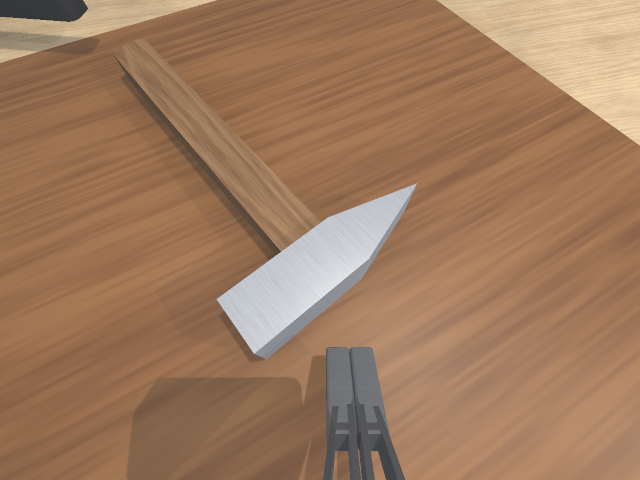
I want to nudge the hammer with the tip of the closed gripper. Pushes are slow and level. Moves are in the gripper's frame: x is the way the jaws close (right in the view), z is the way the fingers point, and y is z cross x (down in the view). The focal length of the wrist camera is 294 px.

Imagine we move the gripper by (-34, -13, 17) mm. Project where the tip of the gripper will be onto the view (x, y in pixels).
(265, 301)

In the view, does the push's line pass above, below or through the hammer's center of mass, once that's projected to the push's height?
Below it

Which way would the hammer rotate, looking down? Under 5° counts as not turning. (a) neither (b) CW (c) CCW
b

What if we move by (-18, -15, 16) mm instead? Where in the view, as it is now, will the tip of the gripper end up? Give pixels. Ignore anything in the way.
(302, 297)

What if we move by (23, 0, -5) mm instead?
(410, 365)
